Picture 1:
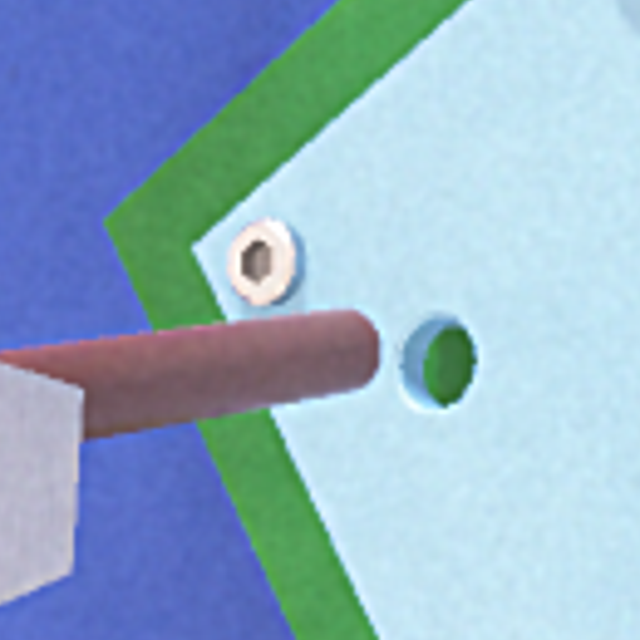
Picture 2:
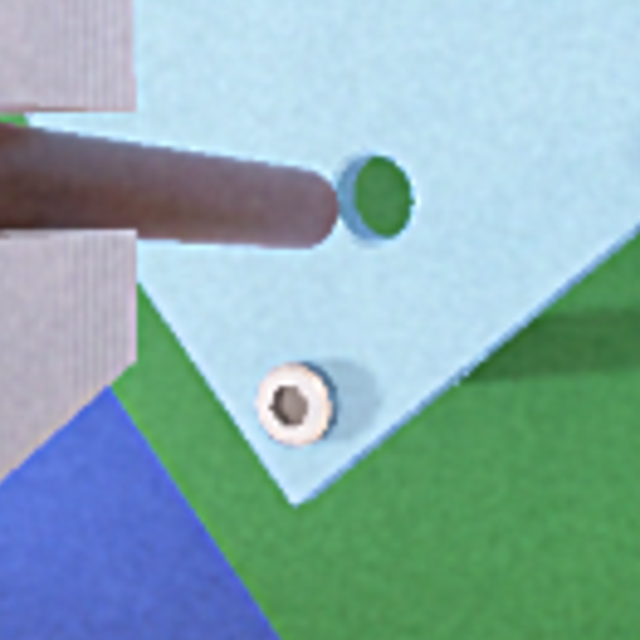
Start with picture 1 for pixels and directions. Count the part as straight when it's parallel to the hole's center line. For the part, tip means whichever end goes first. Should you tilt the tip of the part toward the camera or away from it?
toward
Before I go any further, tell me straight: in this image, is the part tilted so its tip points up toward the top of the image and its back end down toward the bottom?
Yes
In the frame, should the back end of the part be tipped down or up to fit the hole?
up
